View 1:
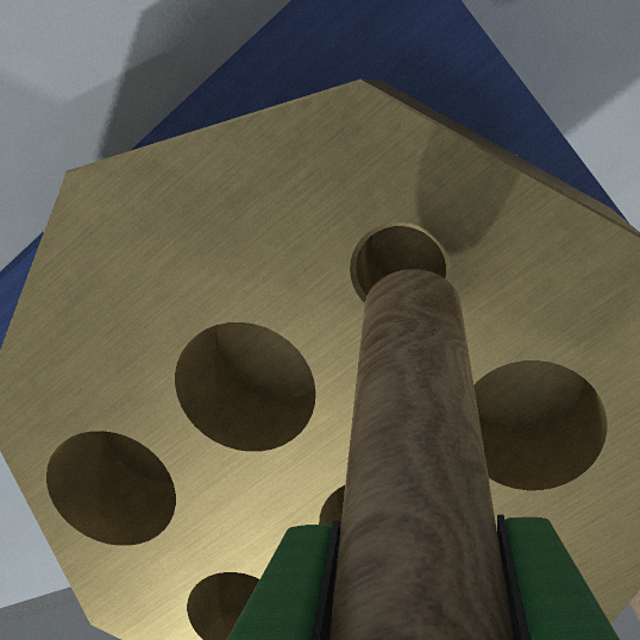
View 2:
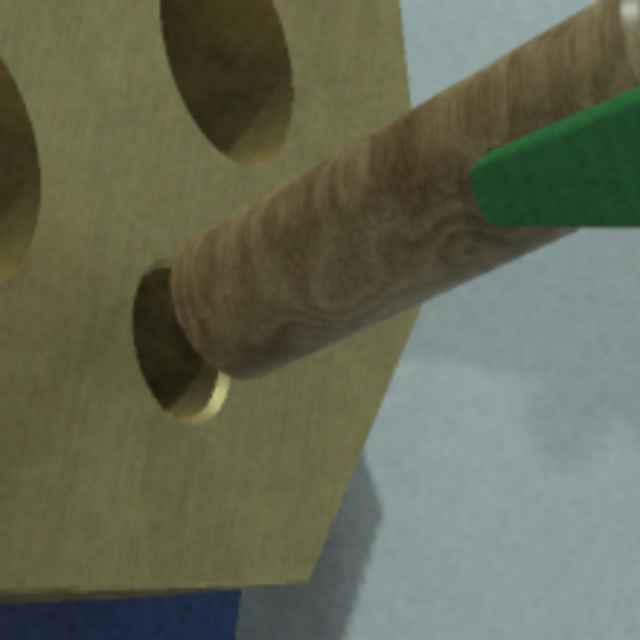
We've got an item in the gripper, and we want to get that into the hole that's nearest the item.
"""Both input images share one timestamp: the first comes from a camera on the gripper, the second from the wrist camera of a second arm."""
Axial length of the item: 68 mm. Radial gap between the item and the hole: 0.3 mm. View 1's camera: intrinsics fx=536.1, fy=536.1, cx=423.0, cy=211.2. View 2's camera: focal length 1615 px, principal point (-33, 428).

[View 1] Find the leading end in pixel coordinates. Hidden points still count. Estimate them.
(412, 306)
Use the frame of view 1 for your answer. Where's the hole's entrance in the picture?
(400, 271)
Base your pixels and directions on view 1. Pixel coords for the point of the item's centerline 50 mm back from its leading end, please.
(418, 541)
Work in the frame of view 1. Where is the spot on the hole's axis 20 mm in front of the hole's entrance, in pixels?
(388, 306)
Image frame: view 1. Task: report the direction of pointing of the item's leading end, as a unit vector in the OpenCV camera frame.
[-0.03, -0.45, 0.89]
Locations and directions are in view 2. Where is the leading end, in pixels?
(223, 309)
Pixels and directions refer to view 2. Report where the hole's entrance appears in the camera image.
(183, 340)
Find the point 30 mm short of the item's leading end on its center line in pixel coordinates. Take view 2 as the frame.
(399, 217)
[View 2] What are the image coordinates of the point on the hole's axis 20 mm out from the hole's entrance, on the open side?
(310, 313)
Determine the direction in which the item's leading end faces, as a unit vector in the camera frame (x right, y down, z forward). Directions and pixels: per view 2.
[-0.57, 0.30, 0.77]
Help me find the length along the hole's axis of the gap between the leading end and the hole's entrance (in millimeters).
10.3 mm
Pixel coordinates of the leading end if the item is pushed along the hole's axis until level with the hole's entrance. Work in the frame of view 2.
(159, 323)
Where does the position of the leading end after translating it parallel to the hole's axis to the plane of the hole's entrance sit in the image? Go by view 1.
(416, 288)
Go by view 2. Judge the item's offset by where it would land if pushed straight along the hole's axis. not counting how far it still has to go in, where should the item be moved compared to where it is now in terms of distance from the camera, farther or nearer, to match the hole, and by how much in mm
farther, 4.8 mm
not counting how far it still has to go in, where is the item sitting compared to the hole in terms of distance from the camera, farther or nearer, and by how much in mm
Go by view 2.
nearer, 4.8 mm
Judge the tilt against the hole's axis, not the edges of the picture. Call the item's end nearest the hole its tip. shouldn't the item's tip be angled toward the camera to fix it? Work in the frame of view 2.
yes
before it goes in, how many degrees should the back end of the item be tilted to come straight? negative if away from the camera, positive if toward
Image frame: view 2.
-10°
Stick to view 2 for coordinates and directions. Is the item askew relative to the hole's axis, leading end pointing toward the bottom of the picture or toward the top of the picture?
Down
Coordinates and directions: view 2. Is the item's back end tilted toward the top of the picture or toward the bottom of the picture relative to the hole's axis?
Up
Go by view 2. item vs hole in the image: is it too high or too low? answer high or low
high
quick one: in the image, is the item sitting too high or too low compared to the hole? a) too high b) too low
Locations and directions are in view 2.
a
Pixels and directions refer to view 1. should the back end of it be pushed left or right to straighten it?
left
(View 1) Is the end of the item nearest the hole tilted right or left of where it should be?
left
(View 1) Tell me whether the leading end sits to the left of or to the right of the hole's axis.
Right
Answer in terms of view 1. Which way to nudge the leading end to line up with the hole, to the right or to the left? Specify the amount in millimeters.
Left, 4.7 mm
